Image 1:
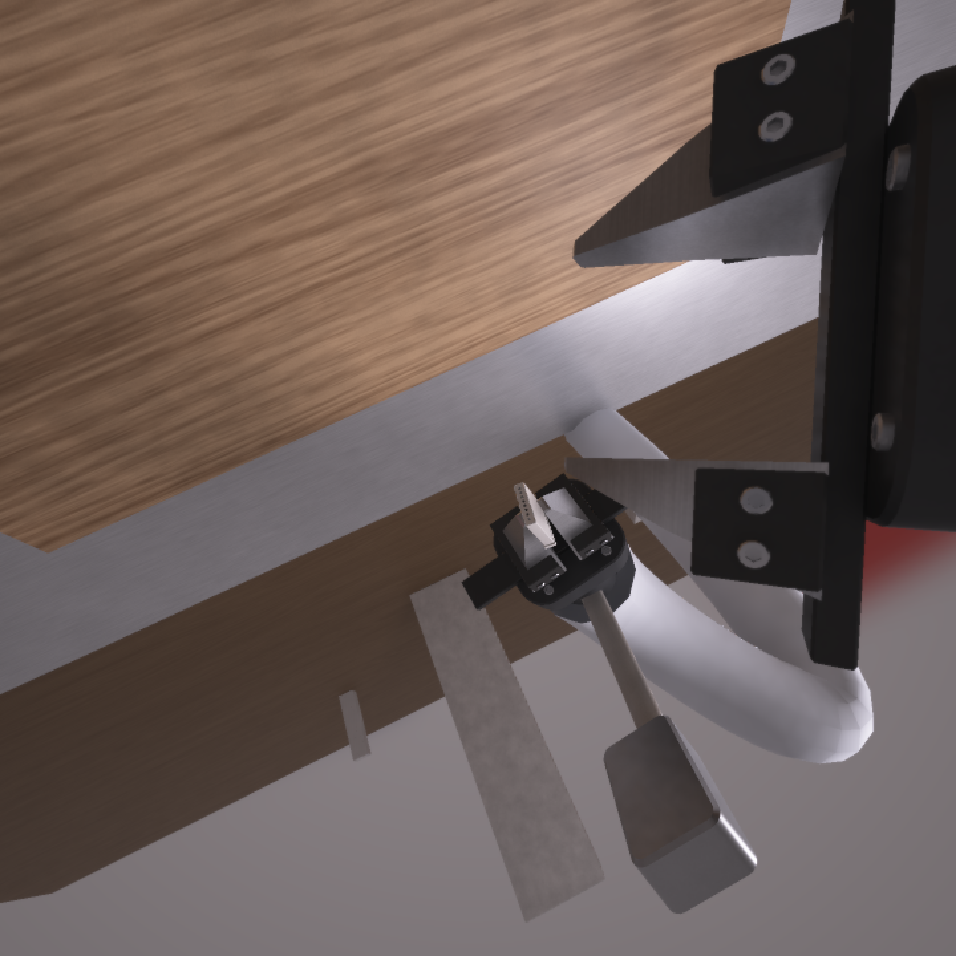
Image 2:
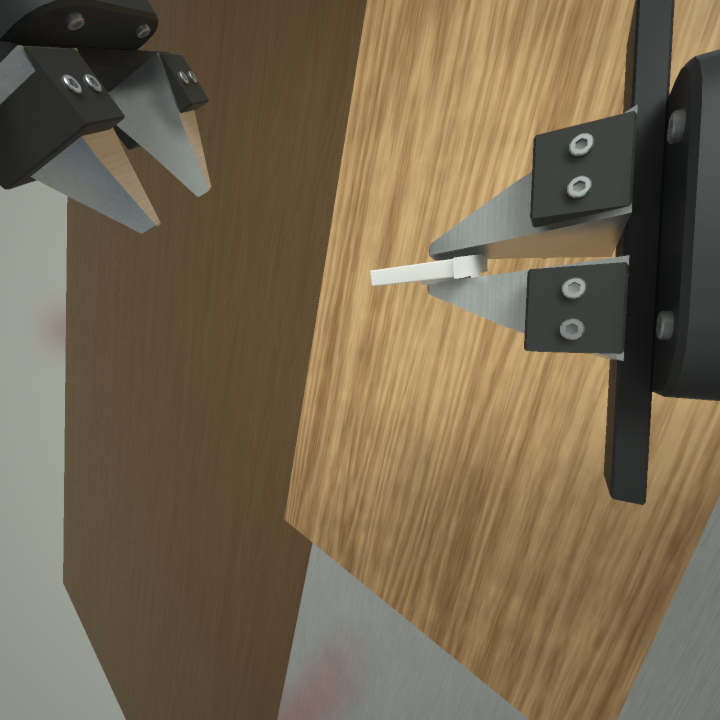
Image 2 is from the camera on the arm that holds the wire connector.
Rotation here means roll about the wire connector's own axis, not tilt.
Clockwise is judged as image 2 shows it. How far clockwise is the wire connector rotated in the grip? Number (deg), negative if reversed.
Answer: -15.1

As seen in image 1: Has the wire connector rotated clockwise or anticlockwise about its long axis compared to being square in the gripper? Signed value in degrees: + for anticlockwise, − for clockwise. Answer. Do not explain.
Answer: -15.1

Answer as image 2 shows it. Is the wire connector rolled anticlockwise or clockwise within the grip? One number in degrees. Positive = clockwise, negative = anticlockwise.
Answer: -15.1

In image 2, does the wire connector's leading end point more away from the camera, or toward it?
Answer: Away

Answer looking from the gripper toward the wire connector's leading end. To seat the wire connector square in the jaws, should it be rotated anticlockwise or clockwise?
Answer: Clockwise
